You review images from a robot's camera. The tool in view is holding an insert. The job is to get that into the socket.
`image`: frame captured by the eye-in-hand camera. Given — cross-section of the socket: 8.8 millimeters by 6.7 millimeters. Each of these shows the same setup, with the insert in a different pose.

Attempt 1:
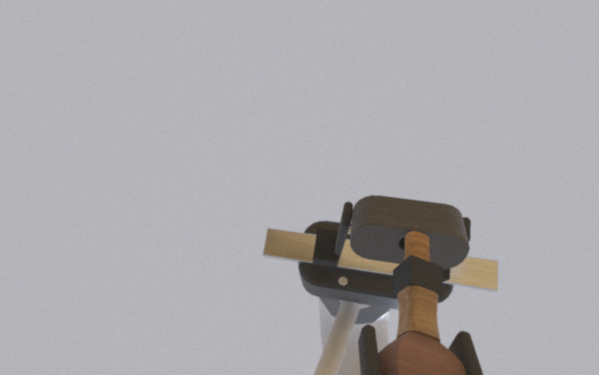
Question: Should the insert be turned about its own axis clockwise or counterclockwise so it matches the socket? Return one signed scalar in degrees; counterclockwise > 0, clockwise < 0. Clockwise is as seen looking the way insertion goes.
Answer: +19
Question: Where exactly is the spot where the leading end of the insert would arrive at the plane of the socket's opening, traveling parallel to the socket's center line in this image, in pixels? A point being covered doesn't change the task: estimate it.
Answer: [416, 232]
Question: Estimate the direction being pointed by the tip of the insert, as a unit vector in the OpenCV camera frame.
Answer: [0.21, -0.76, 0.62]

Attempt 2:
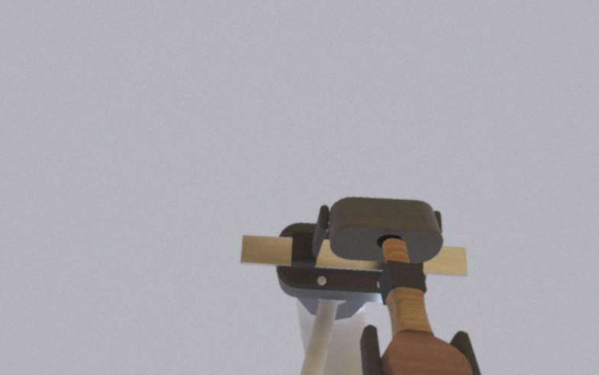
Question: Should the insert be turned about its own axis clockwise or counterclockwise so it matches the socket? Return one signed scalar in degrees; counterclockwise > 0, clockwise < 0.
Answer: +6
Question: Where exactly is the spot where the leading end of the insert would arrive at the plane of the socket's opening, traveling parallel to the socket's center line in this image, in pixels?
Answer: [391, 234]
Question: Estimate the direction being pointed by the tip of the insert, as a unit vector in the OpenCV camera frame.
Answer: [0.07, -0.68, 0.73]

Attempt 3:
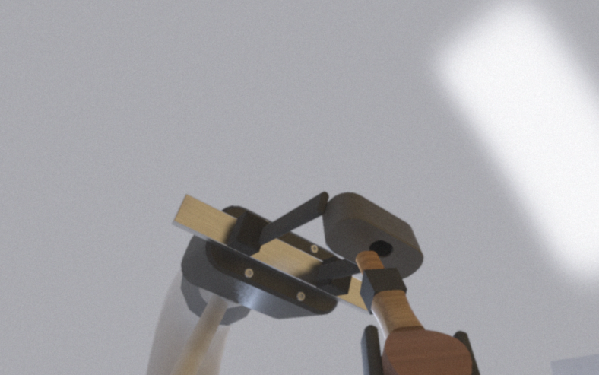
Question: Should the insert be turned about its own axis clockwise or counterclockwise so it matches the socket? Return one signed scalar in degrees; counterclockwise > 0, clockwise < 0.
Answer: -32
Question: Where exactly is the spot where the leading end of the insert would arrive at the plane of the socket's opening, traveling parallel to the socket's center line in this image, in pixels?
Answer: [364, 247]
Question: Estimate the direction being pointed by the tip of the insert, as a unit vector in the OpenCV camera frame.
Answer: [-0.12, -0.54, 0.83]

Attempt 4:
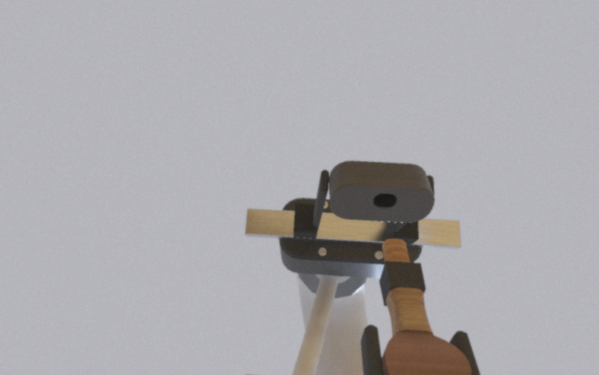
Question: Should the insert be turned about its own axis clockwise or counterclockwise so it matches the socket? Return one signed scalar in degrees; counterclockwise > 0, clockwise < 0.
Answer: 0
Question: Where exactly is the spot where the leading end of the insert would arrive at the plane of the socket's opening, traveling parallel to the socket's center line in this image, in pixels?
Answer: [384, 200]
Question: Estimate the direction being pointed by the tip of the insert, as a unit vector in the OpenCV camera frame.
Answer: [0.07, -0.68, 0.73]
